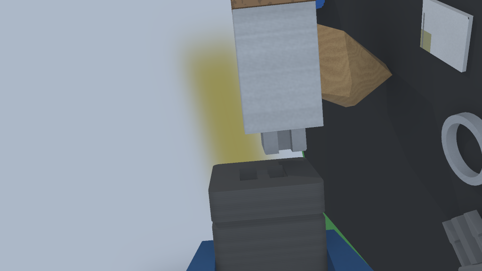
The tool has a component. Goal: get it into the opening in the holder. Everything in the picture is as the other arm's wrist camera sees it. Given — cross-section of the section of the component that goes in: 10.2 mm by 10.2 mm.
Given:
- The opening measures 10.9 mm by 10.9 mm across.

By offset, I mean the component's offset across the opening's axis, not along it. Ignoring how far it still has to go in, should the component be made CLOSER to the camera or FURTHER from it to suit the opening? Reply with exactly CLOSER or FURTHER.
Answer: CLOSER

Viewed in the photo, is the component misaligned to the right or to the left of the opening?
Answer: Right

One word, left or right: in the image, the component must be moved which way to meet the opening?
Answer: left
